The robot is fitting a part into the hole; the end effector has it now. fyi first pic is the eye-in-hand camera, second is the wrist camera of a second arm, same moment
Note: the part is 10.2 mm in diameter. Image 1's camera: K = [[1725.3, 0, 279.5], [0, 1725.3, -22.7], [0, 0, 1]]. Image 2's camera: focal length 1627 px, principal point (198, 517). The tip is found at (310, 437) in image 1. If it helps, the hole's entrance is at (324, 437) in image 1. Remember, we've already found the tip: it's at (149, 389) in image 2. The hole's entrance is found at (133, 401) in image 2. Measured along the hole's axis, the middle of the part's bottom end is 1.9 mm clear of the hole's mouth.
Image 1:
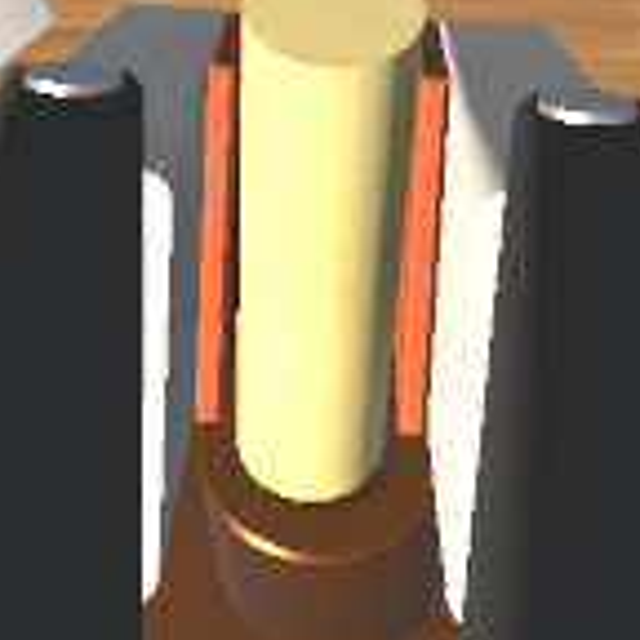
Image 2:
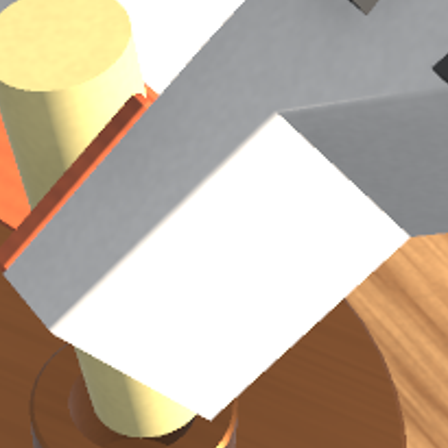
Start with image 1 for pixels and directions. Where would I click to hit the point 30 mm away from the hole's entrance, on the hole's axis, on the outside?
(300, 181)
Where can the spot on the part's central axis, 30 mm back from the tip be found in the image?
(327, 127)
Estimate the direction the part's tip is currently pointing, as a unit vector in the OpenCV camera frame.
[-0.02, 0.78, 0.63]
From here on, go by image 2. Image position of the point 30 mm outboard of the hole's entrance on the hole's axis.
(127, 152)
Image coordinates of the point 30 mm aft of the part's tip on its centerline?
(82, 139)
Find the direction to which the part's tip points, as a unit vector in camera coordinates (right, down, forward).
[0.13, 0.54, 0.83]
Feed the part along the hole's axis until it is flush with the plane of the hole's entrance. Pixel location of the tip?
(149, 402)
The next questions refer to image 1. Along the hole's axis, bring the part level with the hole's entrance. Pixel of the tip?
(311, 450)
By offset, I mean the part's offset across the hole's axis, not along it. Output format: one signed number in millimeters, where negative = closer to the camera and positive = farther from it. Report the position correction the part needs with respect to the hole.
0.9
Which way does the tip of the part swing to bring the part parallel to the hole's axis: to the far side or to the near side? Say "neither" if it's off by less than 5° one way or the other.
far side
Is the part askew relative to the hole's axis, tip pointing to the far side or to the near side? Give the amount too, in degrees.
near side, 7°
